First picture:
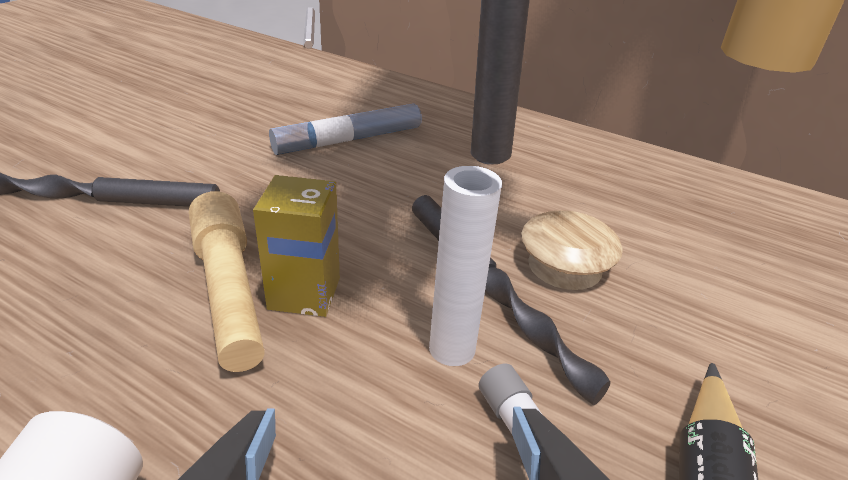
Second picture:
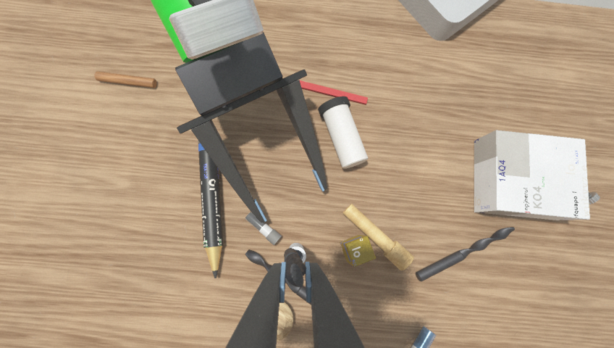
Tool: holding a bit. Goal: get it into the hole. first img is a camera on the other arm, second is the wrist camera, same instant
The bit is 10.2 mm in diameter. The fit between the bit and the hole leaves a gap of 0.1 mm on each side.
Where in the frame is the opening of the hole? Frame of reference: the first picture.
(473, 180)
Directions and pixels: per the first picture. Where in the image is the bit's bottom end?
(490, 156)
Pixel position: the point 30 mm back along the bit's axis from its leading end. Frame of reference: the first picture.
(501, 36)
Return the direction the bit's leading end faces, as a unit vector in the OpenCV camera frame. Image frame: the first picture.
[-0.02, 0.81, 0.59]
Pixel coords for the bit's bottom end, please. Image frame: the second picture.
(290, 254)
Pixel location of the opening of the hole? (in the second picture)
(296, 256)
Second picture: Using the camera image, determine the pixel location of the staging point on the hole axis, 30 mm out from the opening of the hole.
(296, 260)
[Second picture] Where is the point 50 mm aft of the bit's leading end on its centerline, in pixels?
(292, 260)
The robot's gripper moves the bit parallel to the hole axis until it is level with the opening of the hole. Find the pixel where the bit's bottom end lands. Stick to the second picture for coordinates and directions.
(290, 253)
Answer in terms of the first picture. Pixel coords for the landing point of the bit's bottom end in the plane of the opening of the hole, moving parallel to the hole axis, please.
(486, 188)
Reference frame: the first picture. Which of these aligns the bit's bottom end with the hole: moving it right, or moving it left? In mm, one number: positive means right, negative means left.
-3.7
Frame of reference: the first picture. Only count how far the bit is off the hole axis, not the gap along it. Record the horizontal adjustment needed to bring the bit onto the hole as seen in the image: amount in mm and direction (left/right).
3.7 mm left
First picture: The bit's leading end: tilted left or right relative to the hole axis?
Right
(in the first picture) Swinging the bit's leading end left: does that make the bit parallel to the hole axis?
Yes
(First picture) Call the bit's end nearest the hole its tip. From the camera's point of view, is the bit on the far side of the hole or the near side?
The near side
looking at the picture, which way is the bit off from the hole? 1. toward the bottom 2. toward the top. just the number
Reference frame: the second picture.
2
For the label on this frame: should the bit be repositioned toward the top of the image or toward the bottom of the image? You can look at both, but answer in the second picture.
Bottom
